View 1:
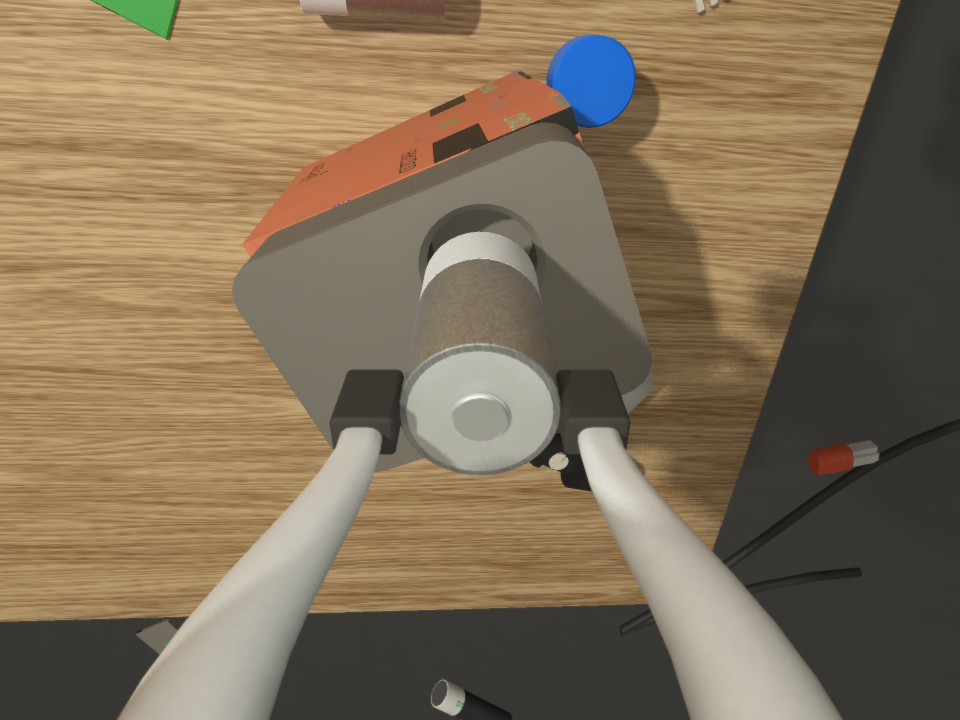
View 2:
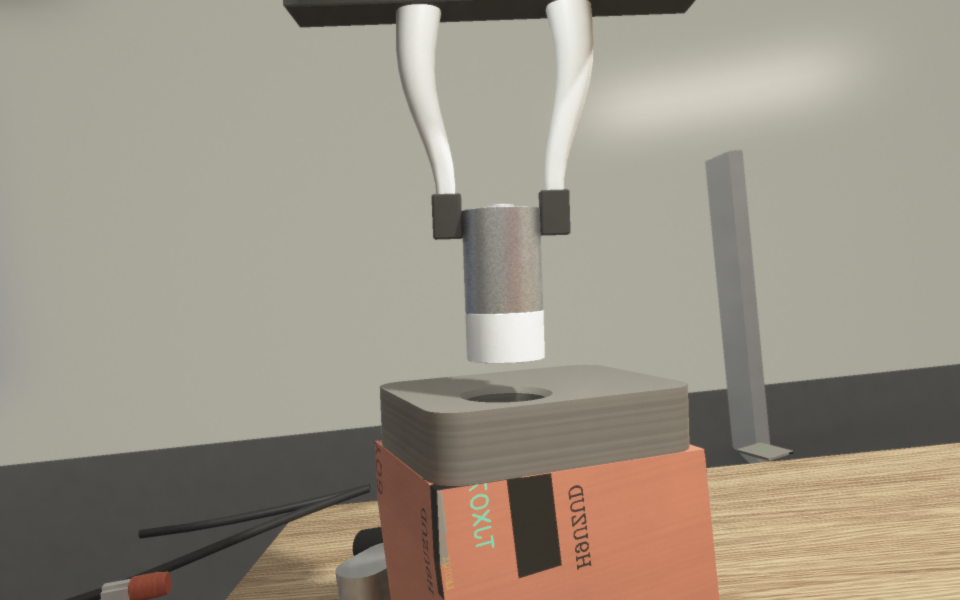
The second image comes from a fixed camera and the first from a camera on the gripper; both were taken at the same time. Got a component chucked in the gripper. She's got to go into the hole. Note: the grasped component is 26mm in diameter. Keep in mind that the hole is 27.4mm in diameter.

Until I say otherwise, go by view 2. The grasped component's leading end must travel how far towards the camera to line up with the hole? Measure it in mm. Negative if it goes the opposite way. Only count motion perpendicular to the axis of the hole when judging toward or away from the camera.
-0.2
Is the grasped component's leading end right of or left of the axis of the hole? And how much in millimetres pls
right, 0.4 mm
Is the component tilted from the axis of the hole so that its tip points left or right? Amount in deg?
left, 0.1 deg
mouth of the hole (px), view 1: x=482, y=266
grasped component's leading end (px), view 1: x=480, y=285
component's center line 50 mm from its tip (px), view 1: x=479, y=415
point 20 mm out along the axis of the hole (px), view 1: x=482, y=302
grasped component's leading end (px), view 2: x=505, y=358
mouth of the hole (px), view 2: x=505, y=394
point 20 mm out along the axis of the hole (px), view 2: x=503, y=334
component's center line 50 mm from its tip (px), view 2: x=500, y=209
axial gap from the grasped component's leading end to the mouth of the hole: 11.8 mm
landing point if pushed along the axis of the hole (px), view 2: x=507, y=394
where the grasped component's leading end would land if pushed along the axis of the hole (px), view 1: x=480, y=265
